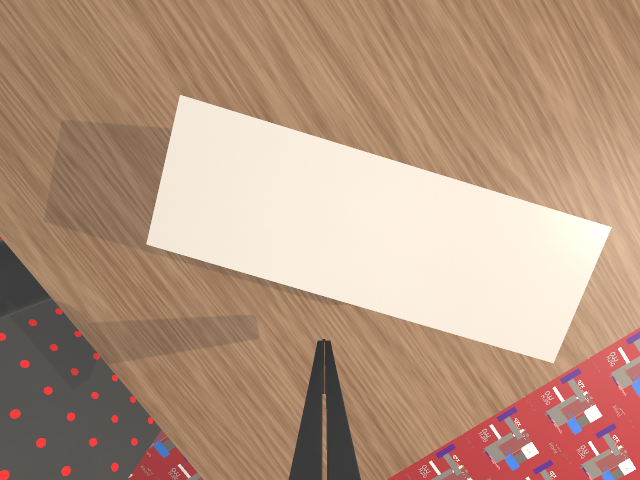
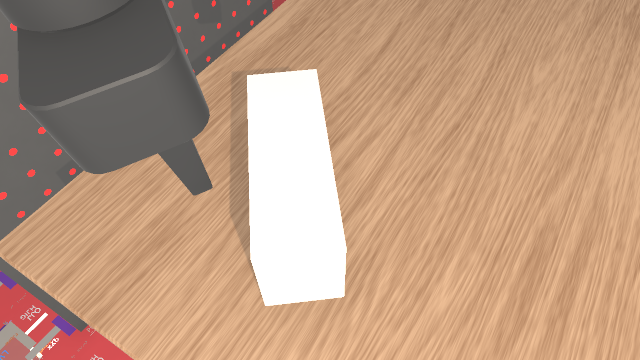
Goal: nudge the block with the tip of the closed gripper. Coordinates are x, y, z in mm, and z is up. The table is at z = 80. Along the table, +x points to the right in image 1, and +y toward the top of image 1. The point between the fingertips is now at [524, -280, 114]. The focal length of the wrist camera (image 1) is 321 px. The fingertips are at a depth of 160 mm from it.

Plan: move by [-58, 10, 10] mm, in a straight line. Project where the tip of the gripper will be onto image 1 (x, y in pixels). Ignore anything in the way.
[200, 341]

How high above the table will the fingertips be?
44 mm

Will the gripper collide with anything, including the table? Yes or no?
No
